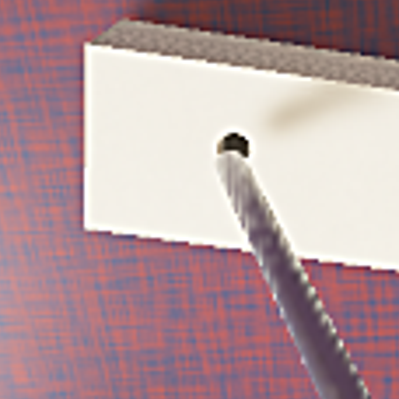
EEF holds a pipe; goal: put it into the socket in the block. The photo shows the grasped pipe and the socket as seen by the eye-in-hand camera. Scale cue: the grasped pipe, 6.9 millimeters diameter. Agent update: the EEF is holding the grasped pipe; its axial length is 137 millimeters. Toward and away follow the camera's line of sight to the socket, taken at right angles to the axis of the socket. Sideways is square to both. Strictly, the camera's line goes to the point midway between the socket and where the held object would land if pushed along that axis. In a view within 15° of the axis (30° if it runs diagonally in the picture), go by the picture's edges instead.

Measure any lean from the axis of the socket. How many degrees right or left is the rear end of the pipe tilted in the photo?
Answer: 23° right.
